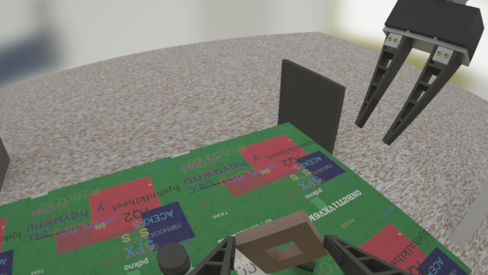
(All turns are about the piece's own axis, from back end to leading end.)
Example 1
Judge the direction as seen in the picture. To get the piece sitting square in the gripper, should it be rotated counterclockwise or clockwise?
Clockwise
